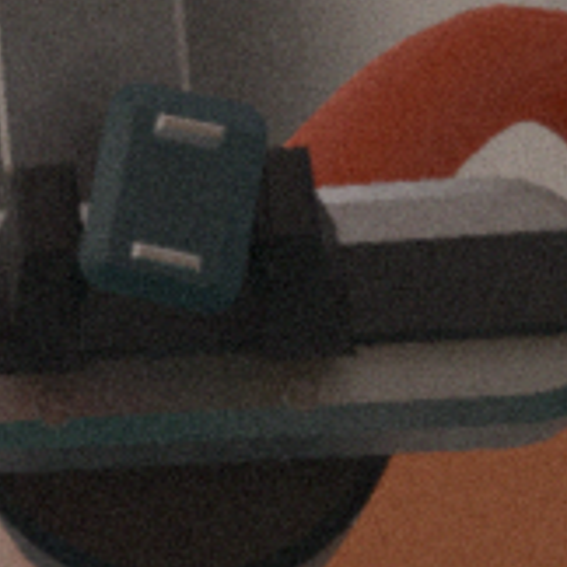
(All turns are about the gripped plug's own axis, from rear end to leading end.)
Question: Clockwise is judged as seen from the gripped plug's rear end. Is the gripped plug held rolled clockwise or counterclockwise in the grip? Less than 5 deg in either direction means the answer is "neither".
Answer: counterclockwise
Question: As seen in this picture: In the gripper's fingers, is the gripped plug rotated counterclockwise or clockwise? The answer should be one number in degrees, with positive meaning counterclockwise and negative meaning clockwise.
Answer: -16.5
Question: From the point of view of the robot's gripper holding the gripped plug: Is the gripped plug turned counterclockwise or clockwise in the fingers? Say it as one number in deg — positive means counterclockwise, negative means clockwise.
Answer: 16.5
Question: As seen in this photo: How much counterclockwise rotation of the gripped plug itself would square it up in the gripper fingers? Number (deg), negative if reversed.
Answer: 16.5
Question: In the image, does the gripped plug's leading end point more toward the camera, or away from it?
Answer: toward
